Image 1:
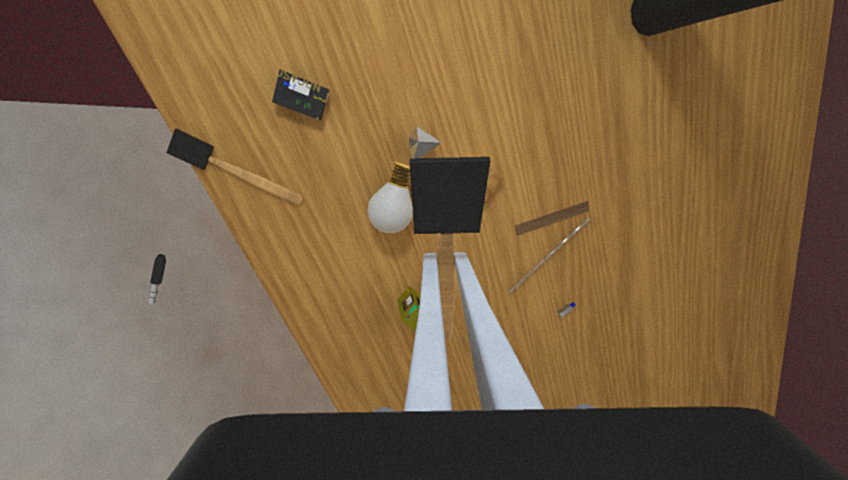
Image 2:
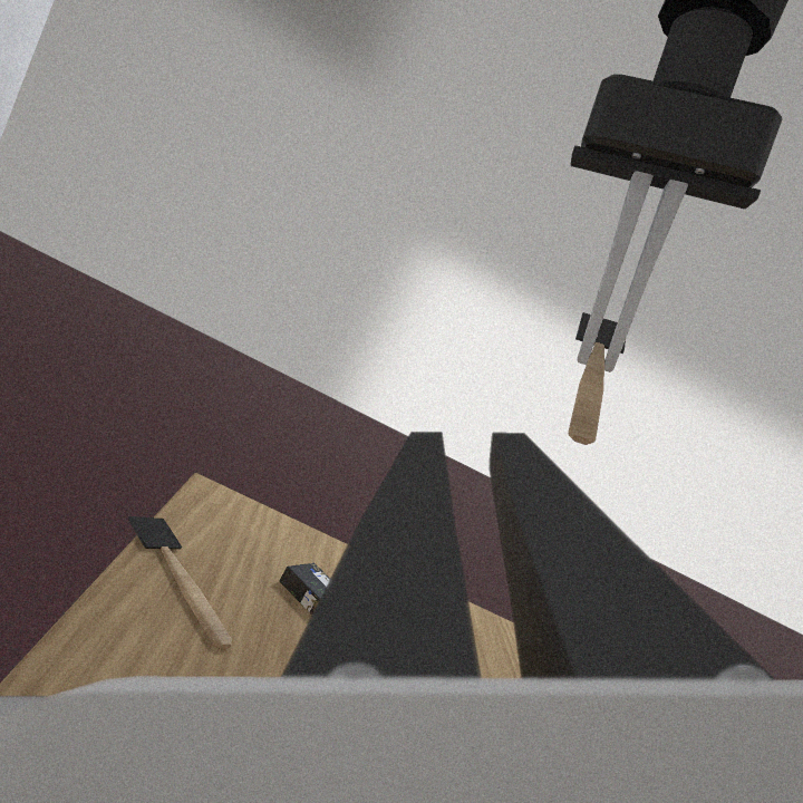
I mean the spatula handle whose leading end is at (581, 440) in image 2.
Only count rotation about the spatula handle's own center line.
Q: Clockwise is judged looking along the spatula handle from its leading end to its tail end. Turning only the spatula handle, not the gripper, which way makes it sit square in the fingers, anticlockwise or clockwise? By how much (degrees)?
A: 0°
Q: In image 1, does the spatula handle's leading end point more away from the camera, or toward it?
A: away
